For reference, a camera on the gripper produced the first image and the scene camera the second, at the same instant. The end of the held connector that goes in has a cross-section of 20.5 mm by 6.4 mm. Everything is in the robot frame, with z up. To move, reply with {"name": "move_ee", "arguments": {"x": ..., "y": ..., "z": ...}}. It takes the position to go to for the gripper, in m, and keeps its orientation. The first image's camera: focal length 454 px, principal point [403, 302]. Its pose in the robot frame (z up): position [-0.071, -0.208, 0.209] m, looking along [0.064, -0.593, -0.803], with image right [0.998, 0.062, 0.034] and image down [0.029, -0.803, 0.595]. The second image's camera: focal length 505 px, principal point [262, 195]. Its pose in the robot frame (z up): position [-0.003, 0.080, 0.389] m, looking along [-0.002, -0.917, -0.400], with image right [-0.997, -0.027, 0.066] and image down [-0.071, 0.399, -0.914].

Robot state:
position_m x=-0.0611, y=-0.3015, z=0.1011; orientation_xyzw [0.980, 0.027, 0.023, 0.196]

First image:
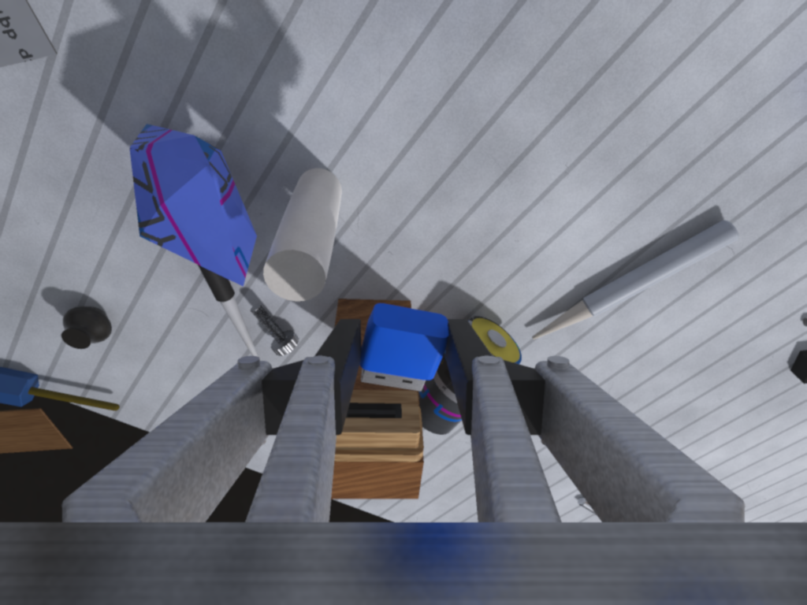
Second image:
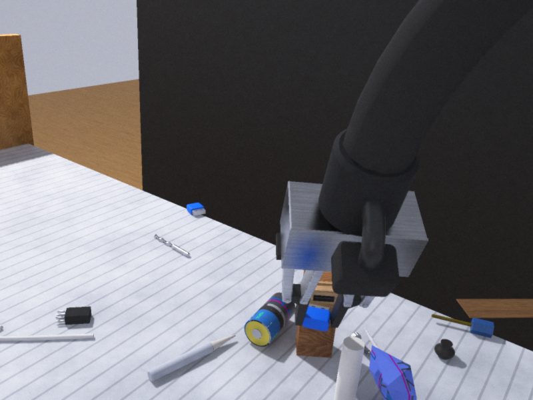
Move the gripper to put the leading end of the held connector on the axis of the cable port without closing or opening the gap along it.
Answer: {"name": "move_ee", "arguments": {"x": -0.0674, "y": -0.3015, "z": 0.1033}}
